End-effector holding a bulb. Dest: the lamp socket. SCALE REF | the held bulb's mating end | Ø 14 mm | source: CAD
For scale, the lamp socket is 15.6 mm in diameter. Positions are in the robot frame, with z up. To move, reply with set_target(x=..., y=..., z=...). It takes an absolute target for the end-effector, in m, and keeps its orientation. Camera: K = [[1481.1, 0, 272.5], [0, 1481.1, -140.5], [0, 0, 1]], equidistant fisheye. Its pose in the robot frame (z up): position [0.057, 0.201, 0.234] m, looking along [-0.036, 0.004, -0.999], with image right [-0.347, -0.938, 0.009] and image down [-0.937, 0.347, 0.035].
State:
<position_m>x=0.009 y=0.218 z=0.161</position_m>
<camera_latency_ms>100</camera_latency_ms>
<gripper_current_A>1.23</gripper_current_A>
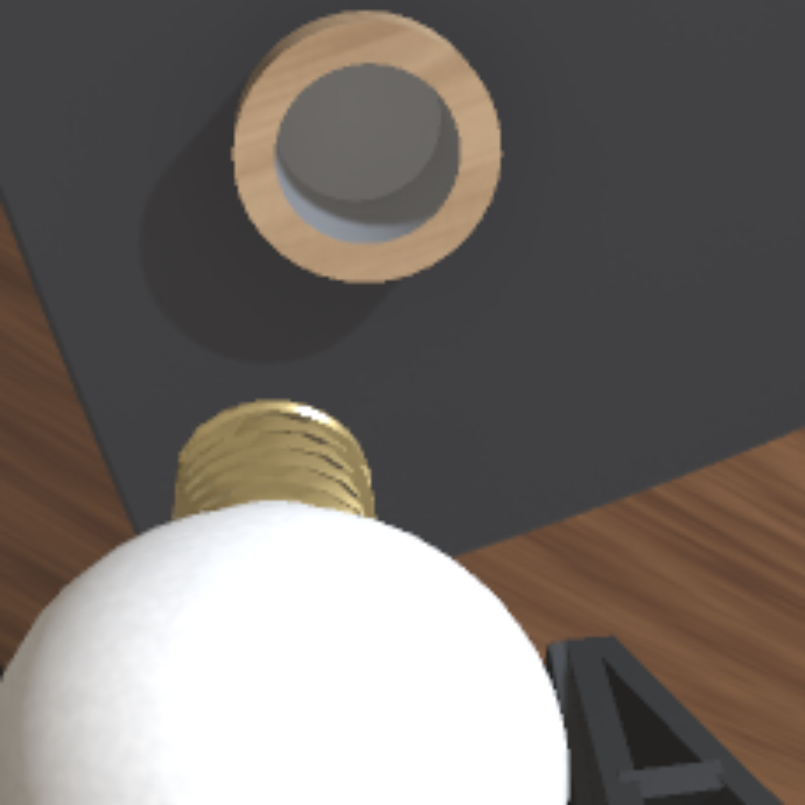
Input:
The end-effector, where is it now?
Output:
x=0.009 y=0.218 z=0.161

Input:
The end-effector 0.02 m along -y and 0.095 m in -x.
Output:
set_target(x=-0.086, y=0.198, z=0.161)

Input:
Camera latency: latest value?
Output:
100 ms

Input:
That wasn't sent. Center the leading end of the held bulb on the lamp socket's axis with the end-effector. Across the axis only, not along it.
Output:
set_target(x=0.023, y=0.204, z=0.161)
